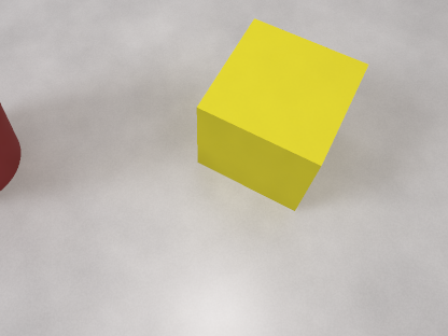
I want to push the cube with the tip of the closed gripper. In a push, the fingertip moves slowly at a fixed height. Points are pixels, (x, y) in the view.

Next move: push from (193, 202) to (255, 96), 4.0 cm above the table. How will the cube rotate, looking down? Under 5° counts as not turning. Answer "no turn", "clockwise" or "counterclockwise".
clockwise
